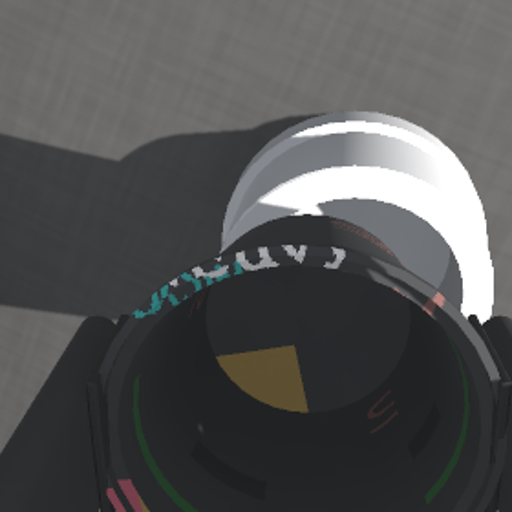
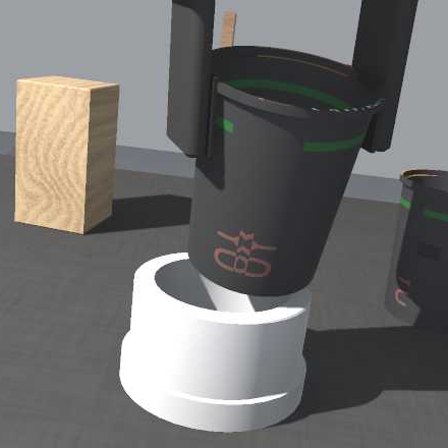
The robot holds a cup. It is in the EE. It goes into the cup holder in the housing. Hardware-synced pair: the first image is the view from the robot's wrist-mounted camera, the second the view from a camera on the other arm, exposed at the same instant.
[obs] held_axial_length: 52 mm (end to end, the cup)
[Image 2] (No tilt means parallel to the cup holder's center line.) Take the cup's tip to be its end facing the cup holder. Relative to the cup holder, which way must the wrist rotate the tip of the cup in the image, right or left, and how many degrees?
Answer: Right, 4 degrees

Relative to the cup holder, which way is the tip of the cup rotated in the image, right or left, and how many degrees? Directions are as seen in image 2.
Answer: Left, 4 degrees

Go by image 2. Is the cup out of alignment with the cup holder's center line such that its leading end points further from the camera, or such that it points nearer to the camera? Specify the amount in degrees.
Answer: further, 13 degrees

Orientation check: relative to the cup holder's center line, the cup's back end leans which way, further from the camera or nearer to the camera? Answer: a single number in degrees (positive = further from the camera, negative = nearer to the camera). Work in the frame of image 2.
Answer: -13

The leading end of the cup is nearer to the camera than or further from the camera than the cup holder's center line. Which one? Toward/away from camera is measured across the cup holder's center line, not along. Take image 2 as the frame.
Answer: further

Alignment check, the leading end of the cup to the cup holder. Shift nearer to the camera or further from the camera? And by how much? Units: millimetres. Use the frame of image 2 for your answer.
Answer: nearer, 3.1 mm

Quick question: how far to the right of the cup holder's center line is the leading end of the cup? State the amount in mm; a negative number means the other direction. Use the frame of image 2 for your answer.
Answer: 6.8
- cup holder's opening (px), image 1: [354, 298]
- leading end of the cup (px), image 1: [308, 318]
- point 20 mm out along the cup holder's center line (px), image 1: [353, 357]
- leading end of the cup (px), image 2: [251, 257]
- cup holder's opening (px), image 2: [222, 282]
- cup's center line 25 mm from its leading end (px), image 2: [269, 176]
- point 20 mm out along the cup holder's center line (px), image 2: [231, 213]
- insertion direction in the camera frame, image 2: [-0.10, 0.94, 0.32]
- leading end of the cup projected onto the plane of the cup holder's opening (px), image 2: [247, 281]
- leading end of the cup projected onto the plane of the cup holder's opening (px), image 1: [310, 298]

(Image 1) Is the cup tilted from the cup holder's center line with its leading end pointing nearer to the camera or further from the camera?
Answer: further

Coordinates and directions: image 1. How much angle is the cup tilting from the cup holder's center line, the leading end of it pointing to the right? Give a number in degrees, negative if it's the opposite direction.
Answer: -1

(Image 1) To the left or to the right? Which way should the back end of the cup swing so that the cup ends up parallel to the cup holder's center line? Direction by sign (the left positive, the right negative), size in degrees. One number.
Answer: 1
